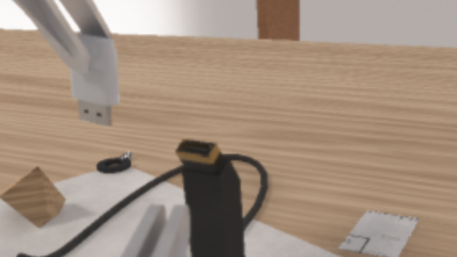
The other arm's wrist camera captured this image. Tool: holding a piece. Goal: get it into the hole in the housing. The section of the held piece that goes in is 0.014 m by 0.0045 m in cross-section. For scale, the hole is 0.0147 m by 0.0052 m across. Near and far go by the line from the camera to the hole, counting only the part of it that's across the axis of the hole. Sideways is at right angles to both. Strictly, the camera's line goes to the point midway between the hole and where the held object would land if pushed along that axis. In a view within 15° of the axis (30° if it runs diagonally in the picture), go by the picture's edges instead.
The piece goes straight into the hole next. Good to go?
No. Swing the piece's back end 30° to the left and 15° nearer to the camera, pivoting on its leading end. Shift the piece 26.9 mm to the right and 21.4 mm nearer to the camera. Then slide it straight in.
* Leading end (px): (97, 122)
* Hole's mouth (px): (195, 147)
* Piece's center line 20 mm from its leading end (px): (93, 71)
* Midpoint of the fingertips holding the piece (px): (93, 56)
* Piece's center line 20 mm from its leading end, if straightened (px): (69, 85)
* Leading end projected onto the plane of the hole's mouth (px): (121, 154)
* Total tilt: 34°
